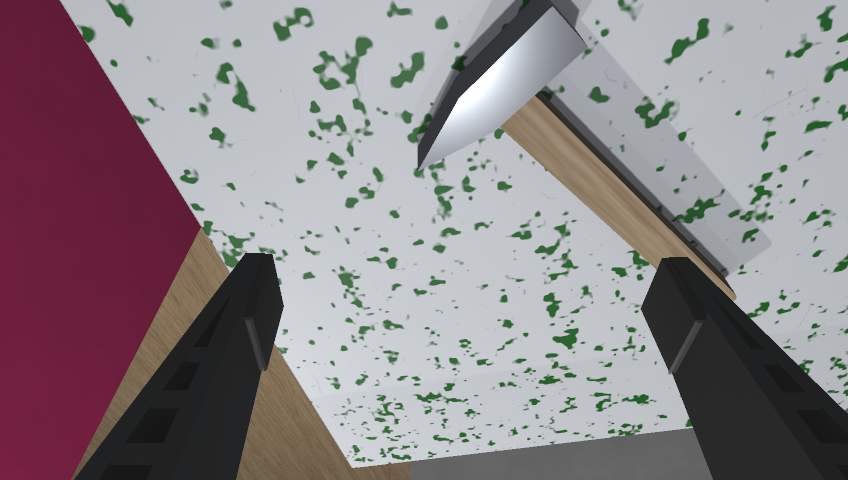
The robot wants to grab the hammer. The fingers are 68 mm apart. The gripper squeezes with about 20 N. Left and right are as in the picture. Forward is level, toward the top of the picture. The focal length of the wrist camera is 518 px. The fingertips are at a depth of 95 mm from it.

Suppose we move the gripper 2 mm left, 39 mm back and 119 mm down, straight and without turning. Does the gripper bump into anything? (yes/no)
no
